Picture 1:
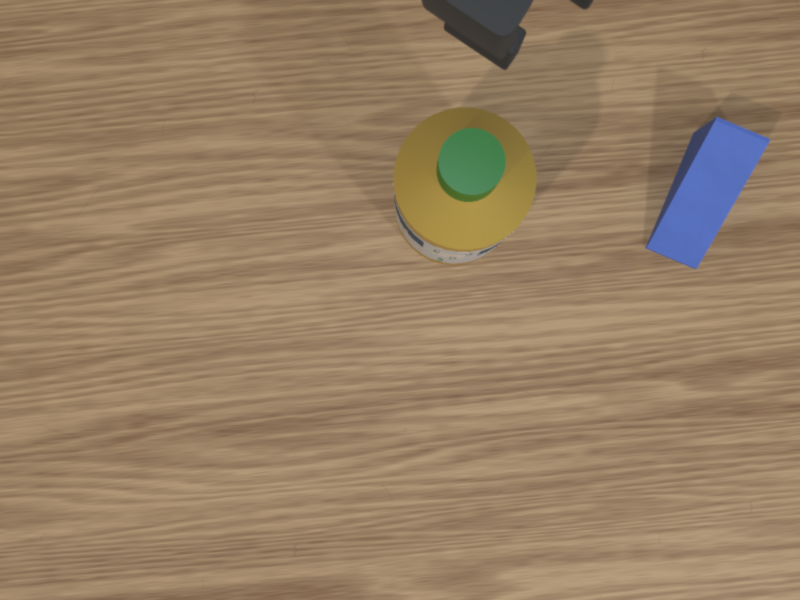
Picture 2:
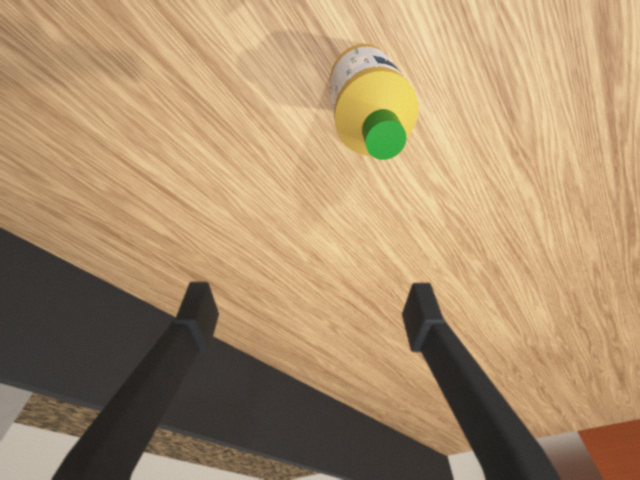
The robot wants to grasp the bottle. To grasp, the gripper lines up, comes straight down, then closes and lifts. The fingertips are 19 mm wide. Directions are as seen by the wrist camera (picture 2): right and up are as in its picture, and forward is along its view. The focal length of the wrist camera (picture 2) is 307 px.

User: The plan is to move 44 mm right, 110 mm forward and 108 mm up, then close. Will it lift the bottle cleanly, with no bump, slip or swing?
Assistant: Yes
